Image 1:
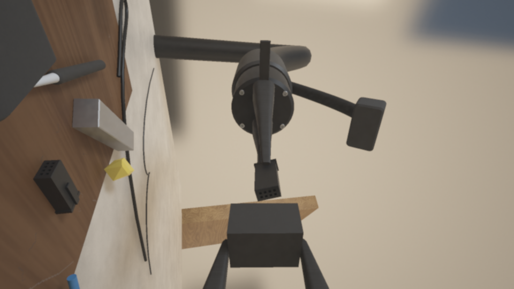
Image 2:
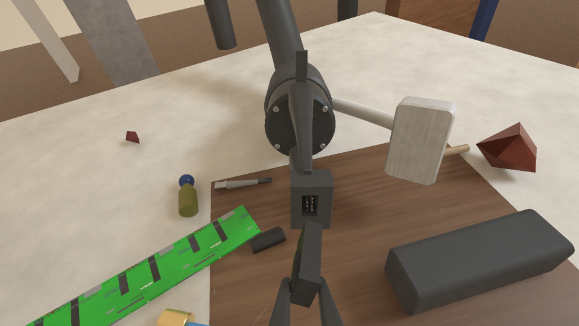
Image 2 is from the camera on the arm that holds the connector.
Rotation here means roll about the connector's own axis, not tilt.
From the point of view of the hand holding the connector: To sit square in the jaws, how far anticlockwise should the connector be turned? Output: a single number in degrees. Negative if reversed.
16

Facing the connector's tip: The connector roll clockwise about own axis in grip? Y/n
no

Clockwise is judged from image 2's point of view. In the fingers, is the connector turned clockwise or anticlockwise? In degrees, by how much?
clockwise, 16 degrees

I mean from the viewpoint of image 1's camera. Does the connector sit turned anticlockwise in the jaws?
yes

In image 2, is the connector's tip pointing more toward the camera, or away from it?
away
